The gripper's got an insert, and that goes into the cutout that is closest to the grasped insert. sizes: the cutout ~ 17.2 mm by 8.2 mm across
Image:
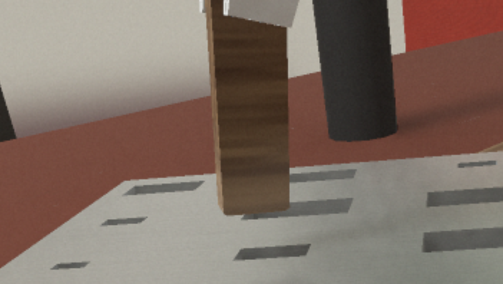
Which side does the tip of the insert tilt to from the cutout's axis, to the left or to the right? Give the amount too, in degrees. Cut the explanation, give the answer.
left, 7 degrees
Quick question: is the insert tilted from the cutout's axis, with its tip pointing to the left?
yes
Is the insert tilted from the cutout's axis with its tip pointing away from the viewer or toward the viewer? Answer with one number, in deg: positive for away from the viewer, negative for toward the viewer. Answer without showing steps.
5
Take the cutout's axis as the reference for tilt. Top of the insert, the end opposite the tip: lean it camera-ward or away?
Away
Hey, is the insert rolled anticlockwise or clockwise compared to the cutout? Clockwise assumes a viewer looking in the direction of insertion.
anticlockwise
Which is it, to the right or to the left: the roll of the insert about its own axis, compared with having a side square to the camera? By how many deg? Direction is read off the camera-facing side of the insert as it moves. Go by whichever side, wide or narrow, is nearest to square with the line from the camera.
right, 13 degrees
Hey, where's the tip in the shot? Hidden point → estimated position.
(254, 210)
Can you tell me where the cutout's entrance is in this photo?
(272, 252)
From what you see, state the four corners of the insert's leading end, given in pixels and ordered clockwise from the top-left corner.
(223, 209), (279, 204), (284, 211), (227, 216)
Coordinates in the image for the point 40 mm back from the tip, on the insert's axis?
(246, 20)
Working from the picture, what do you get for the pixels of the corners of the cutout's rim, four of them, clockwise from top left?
(240, 248), (311, 243), (305, 255), (232, 260)
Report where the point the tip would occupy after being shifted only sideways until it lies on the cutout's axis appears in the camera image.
(265, 208)
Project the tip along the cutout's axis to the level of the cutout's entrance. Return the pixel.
(261, 253)
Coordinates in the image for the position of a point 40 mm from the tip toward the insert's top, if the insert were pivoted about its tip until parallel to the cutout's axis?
(220, 19)
